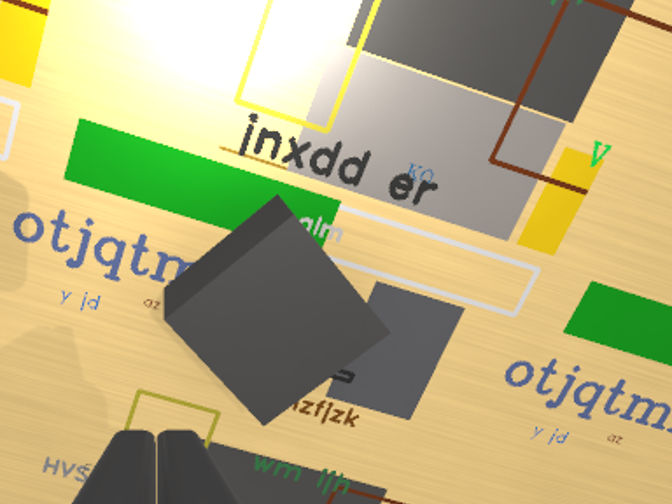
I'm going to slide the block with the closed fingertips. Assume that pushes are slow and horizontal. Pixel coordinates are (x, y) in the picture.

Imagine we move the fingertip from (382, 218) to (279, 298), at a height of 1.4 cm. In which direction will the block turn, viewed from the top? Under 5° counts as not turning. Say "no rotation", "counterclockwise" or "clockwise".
no rotation
